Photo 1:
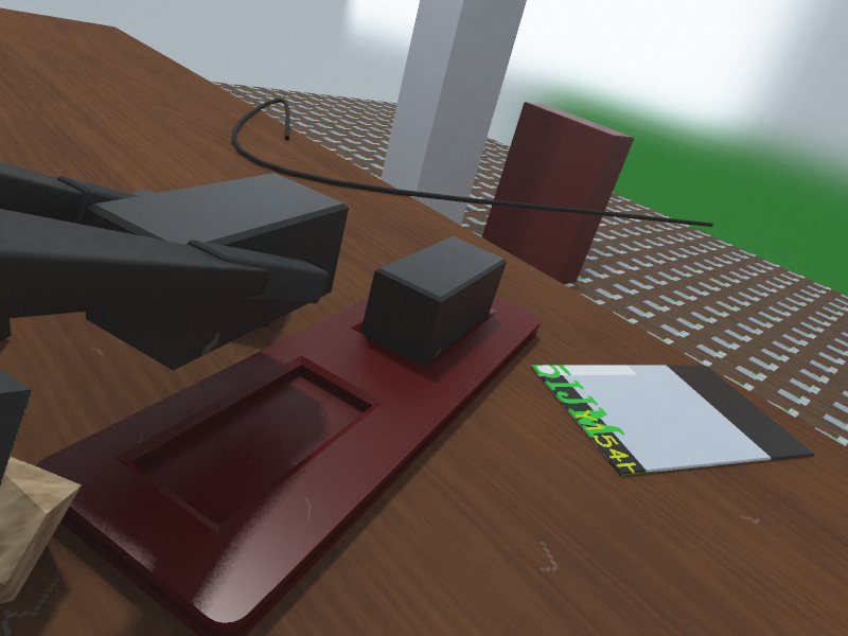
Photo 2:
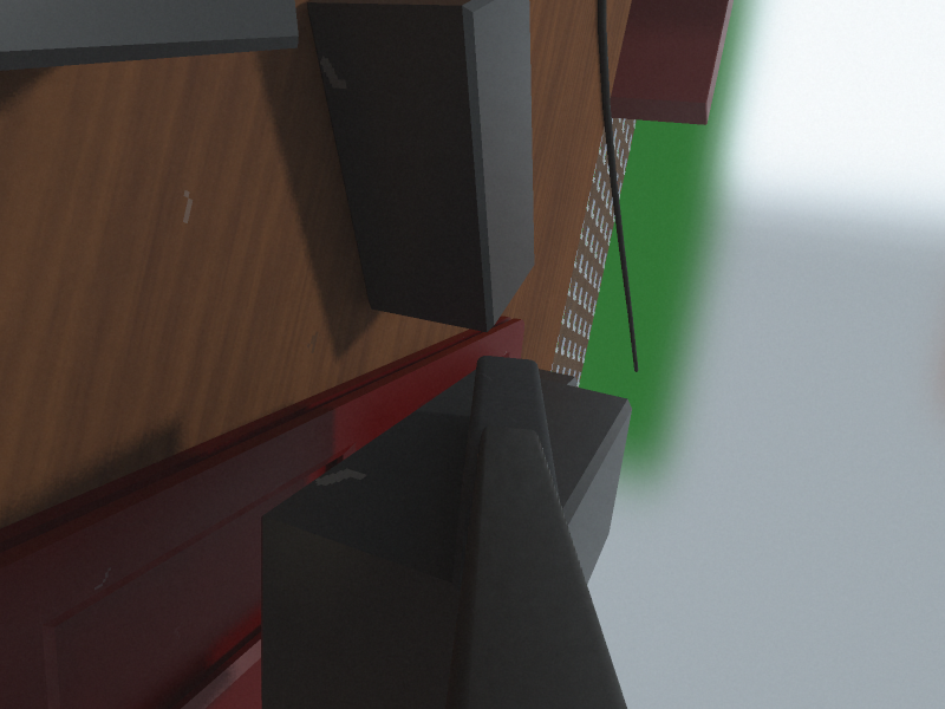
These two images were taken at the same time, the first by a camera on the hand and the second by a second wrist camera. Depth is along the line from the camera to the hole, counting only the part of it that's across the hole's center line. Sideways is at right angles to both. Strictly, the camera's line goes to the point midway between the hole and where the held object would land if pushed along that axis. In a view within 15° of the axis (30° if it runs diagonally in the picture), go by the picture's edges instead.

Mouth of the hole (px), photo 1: (268, 426)
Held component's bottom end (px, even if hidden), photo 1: (225, 307)
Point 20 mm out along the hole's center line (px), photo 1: (279, 352)
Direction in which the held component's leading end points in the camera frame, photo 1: [-0.26, 0.85, 0.45]
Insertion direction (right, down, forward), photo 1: [-0.25, 0.86, 0.45]
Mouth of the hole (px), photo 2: (241, 595)
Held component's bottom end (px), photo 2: (390, 498)
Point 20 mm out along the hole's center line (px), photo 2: (362, 644)
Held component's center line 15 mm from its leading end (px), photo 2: (498, 533)
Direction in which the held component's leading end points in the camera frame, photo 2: [-0.92, -0.21, 0.33]
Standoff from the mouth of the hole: 20.4 mm
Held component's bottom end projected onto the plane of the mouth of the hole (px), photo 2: (262, 458)
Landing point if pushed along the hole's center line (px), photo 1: (217, 380)
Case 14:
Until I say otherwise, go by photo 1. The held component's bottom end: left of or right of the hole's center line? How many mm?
Left, 12.6 mm
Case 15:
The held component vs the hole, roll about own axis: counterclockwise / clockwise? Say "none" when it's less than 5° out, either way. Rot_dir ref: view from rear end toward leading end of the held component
none
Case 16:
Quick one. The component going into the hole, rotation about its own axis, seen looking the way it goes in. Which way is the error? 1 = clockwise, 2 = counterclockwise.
2
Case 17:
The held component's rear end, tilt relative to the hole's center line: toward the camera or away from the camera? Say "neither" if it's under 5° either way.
neither
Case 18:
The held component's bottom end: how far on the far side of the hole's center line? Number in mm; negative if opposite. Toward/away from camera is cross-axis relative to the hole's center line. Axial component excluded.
15.6
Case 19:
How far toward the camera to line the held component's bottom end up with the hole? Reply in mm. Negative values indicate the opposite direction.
15.6
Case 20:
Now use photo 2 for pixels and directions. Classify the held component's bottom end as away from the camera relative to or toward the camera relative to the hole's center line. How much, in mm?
Toward, 9.0 mm
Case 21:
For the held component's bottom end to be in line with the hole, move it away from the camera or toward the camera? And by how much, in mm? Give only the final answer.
Away, 9.0 mm
